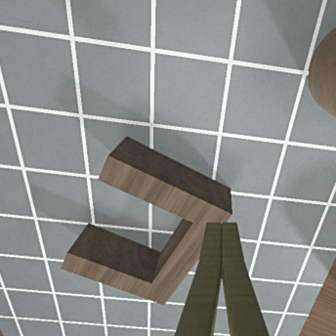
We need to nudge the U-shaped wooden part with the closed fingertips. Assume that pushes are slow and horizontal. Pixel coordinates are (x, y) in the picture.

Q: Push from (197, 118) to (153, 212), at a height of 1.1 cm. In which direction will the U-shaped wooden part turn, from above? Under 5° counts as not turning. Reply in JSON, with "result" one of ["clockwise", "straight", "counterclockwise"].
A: {"result": "counterclockwise"}
